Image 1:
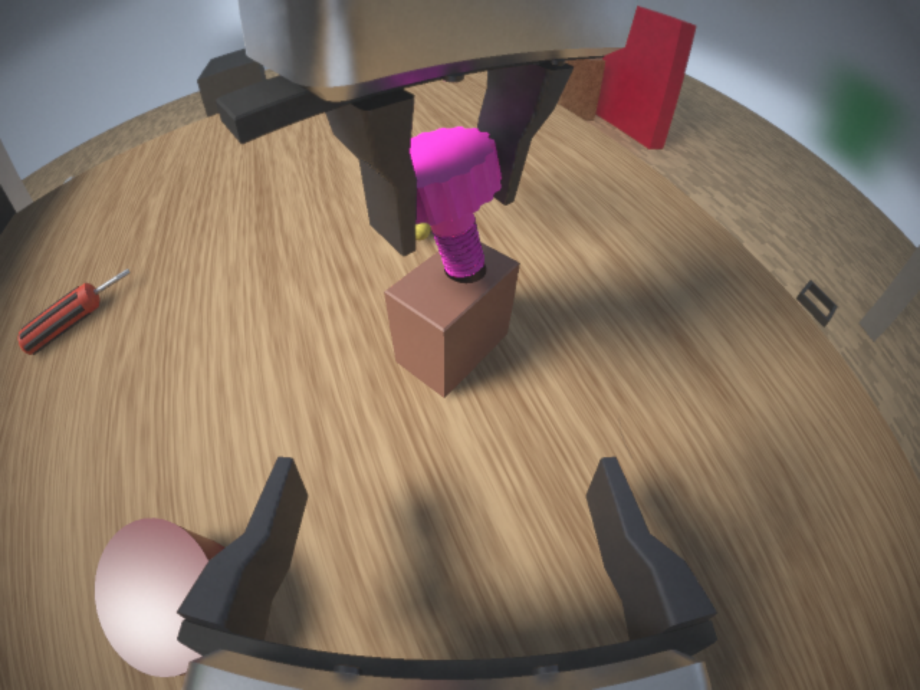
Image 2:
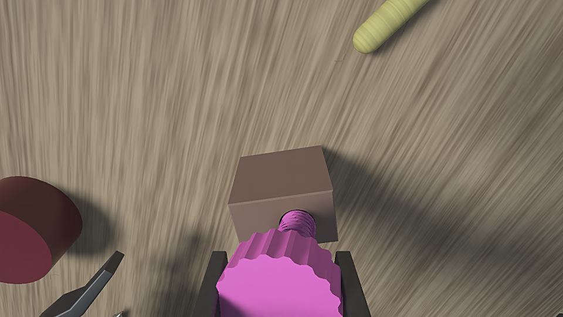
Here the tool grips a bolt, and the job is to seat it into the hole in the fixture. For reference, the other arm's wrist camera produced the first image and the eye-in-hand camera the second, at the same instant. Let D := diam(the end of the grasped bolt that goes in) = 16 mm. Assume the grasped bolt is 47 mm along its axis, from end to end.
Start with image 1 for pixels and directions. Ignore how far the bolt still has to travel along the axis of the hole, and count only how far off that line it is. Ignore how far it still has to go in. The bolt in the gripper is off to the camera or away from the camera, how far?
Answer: Away from the camera, 0.9 mm.

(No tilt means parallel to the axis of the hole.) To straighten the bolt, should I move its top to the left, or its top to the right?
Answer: Top to the right
